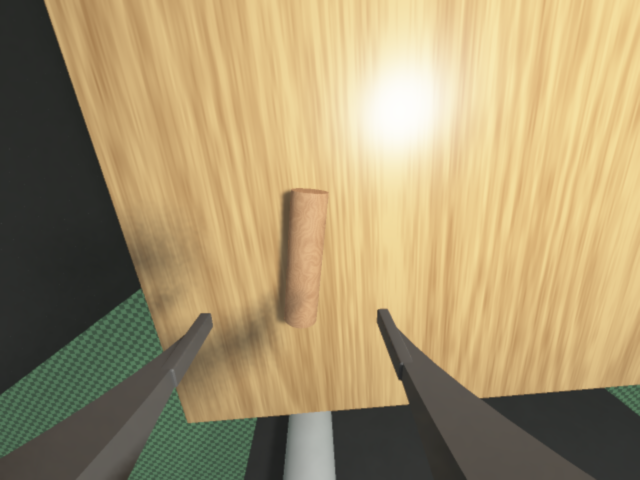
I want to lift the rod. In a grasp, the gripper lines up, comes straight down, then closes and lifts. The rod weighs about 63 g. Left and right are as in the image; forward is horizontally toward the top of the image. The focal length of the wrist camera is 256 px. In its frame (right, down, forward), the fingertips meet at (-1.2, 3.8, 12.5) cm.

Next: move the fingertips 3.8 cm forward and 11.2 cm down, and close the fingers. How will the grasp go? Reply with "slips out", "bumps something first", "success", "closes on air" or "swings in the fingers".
success

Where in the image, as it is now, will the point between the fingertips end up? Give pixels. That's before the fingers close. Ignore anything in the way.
(302, 201)

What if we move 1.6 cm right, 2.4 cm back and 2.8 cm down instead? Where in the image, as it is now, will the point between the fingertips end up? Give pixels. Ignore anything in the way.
(325, 323)

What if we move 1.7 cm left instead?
(259, 318)
